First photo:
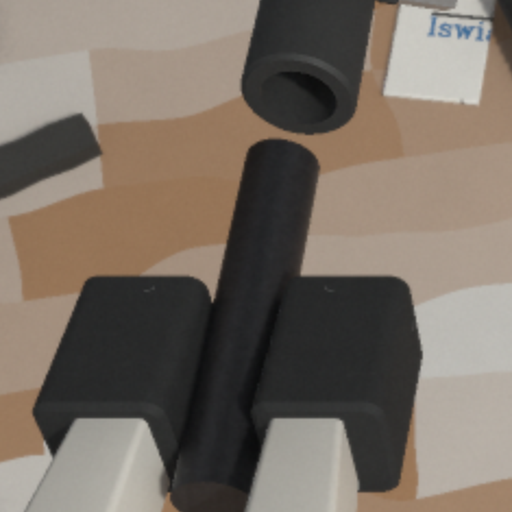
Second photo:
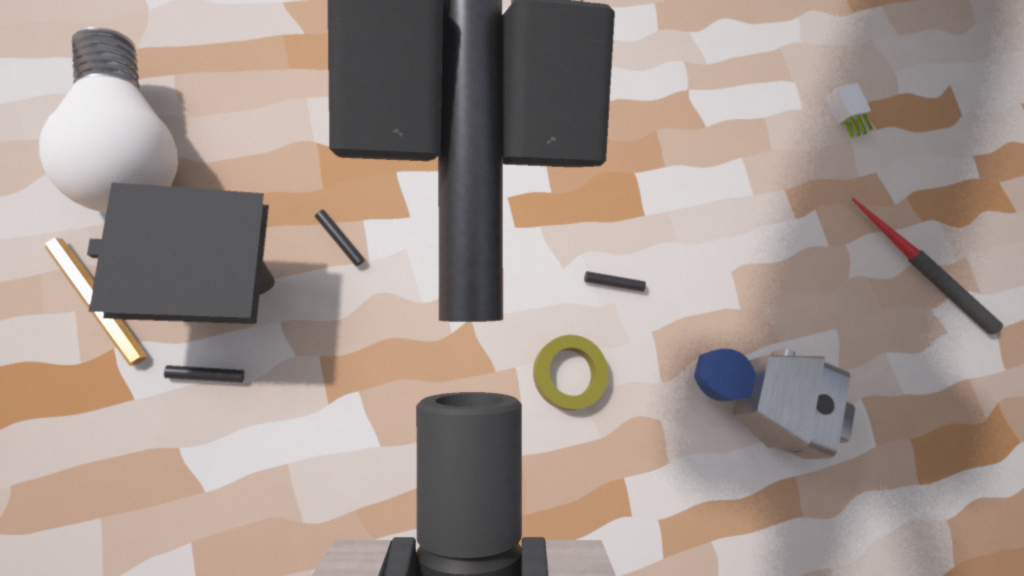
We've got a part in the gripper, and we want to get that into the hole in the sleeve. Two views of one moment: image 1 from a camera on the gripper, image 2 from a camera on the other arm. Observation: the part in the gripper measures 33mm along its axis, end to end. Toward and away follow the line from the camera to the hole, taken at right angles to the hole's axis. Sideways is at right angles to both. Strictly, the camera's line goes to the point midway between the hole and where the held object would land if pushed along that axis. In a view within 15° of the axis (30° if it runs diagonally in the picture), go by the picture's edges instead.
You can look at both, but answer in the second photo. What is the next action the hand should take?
It's lined up and straight, so guide it straight in.

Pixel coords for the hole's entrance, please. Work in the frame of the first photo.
(298, 98)

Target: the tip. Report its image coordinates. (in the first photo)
(283, 163)

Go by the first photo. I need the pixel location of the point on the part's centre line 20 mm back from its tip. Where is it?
(243, 359)

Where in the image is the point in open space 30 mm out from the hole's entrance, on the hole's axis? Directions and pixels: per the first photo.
(238, 387)

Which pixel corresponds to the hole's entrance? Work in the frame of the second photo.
(469, 400)

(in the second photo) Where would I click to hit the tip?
(471, 320)

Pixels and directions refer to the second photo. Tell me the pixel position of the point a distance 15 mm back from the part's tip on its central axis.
(470, 159)

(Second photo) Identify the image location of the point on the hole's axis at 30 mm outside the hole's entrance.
(469, 78)

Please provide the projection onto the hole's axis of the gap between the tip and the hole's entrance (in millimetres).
7.5

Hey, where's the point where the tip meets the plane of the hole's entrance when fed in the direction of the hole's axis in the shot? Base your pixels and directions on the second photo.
(471, 399)

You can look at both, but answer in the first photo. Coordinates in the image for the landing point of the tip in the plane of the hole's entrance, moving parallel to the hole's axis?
(296, 98)
